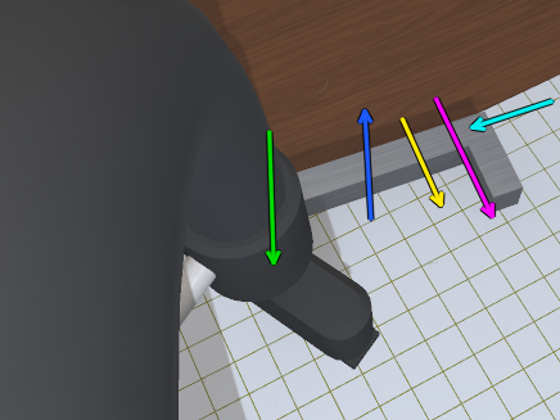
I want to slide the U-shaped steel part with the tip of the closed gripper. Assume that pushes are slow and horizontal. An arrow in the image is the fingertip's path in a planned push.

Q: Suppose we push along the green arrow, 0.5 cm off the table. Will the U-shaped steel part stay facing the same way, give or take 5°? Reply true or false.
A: false
